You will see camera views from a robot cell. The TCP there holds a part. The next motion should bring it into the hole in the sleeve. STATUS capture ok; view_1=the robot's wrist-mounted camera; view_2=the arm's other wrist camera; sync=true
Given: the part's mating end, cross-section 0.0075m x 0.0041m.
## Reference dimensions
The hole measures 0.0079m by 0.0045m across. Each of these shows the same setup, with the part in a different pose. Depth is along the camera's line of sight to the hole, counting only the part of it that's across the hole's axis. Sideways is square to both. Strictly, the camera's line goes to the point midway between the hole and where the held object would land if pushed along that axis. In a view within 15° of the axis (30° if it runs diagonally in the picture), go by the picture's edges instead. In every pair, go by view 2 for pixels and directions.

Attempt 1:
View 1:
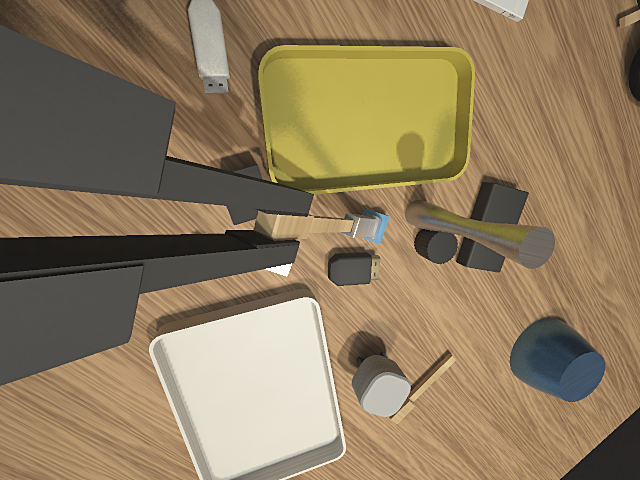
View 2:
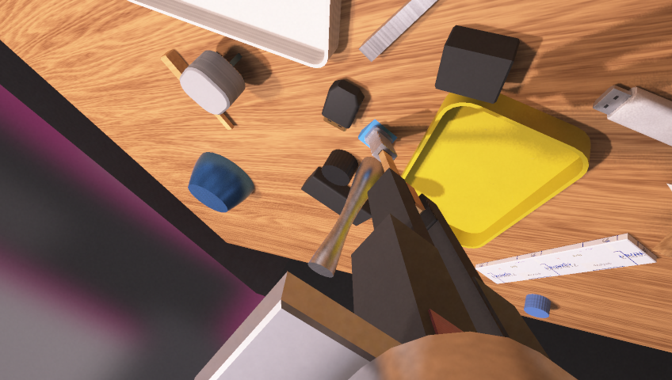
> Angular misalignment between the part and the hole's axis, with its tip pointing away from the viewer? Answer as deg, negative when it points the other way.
0
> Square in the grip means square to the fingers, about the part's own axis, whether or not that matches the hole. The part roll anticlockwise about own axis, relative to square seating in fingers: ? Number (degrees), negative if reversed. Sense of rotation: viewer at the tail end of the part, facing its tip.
0
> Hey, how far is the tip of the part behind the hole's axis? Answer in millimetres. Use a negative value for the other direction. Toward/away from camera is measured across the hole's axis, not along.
0.0
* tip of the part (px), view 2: [384, 155]
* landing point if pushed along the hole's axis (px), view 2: [384, 155]
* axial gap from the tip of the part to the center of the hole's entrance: 0.1 mm

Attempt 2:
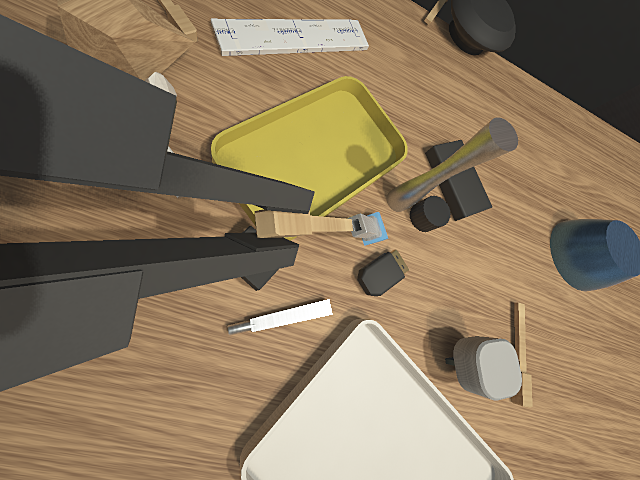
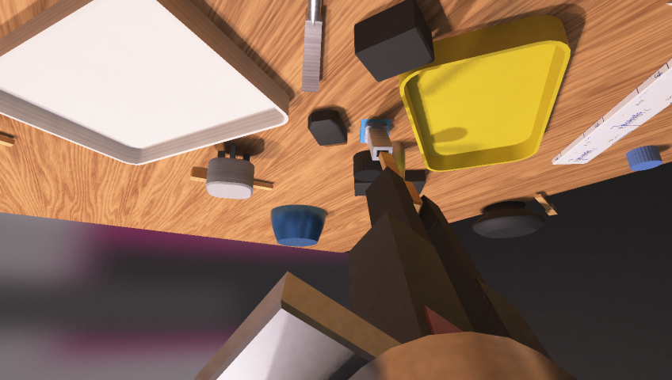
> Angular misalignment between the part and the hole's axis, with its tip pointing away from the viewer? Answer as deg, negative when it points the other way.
6
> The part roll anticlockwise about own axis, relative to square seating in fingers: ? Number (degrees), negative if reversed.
26
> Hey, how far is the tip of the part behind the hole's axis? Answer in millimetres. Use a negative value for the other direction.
-2.3
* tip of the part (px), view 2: [384, 155]
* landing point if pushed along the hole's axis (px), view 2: [383, 150]
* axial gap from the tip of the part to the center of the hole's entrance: 9.2 mm
